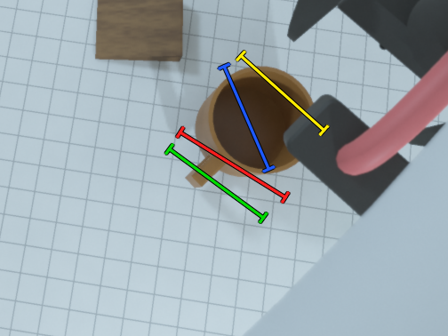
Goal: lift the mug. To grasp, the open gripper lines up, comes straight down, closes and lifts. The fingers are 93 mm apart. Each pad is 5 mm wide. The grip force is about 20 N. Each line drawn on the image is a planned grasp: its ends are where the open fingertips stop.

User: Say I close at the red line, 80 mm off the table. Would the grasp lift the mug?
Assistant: No.
